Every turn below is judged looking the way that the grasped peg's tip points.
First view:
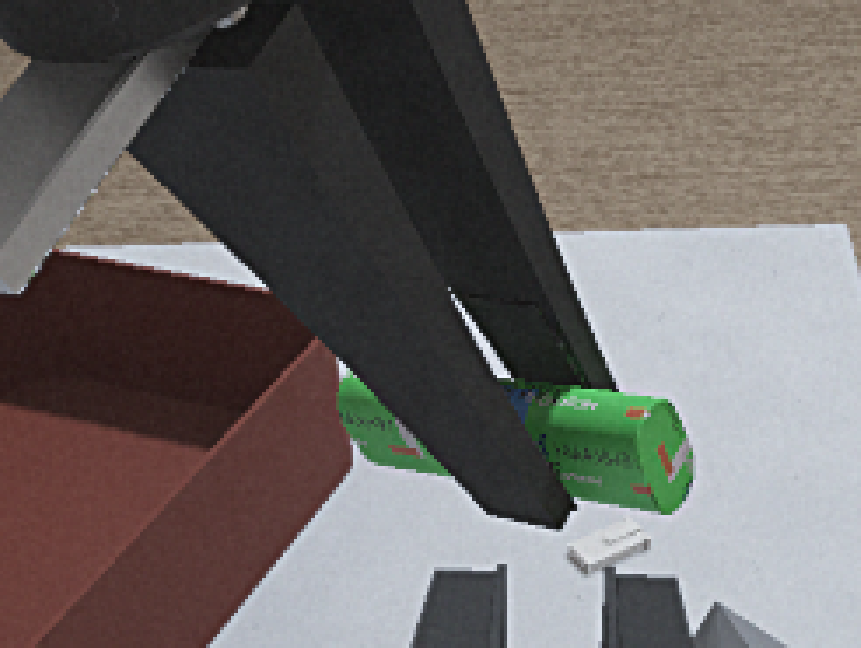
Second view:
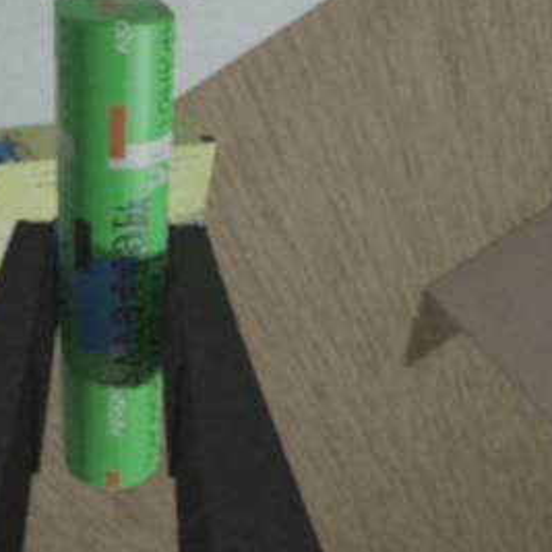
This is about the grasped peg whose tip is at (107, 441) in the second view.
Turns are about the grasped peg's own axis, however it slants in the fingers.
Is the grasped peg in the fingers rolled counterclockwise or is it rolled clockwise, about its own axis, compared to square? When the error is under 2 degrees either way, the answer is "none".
counterclockwise
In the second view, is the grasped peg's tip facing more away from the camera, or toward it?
away
